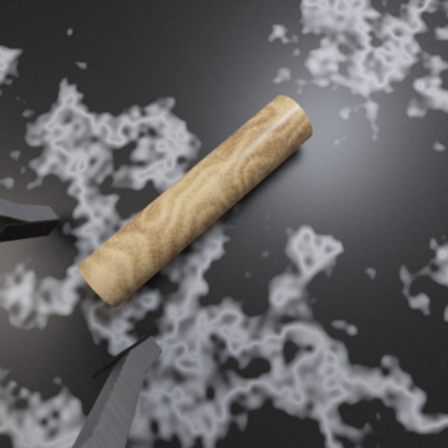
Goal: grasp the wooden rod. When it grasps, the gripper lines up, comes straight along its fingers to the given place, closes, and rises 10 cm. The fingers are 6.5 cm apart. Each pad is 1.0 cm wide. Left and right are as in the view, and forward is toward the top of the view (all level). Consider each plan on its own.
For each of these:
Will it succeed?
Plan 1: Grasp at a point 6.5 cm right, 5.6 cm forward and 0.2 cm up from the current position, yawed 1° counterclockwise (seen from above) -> Yes.
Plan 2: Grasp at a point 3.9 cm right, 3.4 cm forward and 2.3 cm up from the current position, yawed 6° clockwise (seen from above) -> No.
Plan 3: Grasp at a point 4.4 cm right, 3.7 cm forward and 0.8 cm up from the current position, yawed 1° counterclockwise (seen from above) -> Yes.
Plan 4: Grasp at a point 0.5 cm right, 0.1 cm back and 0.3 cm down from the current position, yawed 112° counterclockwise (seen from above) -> No.
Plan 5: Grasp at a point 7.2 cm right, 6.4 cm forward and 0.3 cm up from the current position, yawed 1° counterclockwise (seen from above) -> Yes.
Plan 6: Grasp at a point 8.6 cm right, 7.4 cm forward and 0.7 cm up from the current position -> Yes.
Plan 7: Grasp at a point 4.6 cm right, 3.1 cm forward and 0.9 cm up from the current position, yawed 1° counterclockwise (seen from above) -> Yes.
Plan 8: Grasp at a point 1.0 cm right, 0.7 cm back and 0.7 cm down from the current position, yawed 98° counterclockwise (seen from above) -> No.
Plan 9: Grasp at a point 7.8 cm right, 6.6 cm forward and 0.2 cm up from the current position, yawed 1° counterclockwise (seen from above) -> Yes.
